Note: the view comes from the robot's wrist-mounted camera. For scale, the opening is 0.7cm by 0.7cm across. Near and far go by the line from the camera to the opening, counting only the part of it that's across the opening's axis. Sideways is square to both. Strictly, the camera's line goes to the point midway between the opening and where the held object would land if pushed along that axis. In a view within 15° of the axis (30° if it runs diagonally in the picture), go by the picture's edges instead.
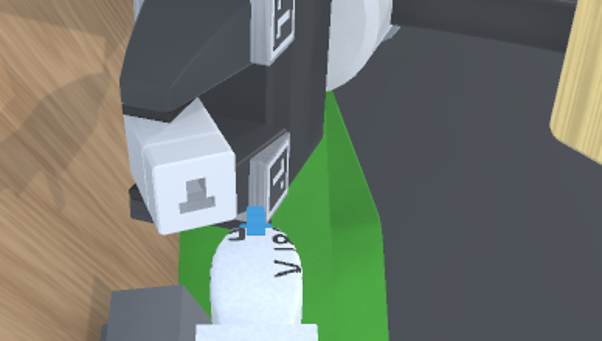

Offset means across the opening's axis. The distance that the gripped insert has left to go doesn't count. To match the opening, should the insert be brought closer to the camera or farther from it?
Farther
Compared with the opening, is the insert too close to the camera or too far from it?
Too close
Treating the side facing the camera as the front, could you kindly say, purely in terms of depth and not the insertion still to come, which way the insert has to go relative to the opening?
Toward the back
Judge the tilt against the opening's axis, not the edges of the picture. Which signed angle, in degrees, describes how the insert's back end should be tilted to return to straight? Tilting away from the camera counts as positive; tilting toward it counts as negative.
+9°
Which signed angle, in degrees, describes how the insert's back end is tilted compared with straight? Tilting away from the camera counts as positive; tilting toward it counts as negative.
-9°
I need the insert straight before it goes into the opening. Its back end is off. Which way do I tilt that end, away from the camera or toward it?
Away from the camera.
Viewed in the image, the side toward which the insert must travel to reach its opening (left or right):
Left
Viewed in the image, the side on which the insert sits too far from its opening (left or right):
Right
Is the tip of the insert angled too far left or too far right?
Too far right
